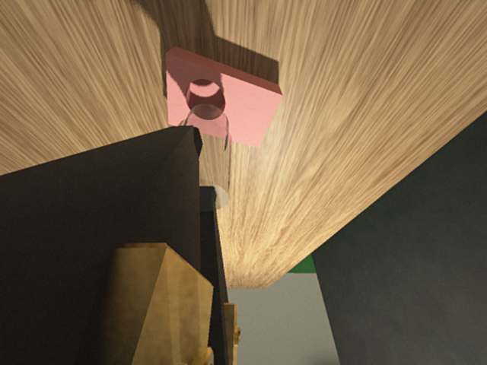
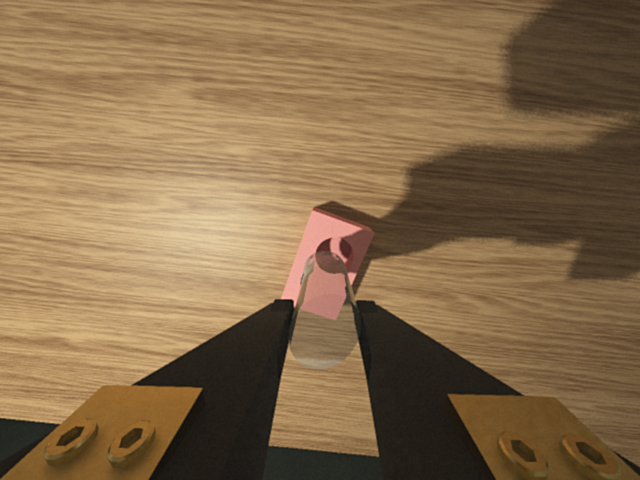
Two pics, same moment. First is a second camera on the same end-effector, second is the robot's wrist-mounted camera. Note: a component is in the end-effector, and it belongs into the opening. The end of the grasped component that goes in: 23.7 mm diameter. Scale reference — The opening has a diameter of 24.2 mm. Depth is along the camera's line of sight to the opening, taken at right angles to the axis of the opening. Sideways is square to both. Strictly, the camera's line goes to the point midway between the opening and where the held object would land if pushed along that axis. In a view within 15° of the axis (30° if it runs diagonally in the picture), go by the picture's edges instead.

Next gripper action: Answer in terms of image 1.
Shift the component 5.3 mm left and 4.1 mm to the near side. Then guide it straight in.
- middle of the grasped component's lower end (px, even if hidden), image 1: (208, 123)
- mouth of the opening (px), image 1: (205, 101)
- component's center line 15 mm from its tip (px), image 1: (204, 138)
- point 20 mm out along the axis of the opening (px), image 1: (200, 117)
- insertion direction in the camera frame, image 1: [0.00, -0.76, 0.65]
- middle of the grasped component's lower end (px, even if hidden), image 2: (324, 270)
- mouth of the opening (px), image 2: (334, 256)
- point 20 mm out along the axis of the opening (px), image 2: (335, 268)
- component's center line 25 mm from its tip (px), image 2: (324, 292)
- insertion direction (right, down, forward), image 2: [0.03, -0.27, 0.96]
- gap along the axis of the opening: 15.5 mm
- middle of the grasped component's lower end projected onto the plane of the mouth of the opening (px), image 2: (324, 260)
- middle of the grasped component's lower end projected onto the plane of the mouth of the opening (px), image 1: (212, 111)

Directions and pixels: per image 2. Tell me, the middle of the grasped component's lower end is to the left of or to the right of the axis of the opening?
left
